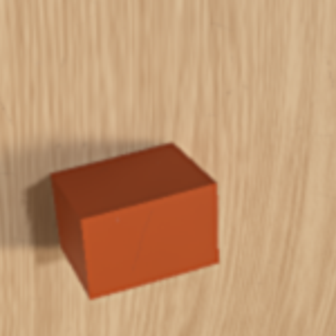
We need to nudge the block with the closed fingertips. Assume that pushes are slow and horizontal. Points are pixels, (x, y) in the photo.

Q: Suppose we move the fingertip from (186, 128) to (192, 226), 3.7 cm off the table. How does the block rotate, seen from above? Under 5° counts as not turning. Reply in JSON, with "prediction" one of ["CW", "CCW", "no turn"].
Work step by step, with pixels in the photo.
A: In the photo, it goes mostly down.
The center of mass is at (134, 217). Projected to the push's height, it's at (149, 236).
The push's line passes right of the center of mass.
Pushing down, right of the center of mass, turns it clockwise.
Answer: {"prediction": "CW"}
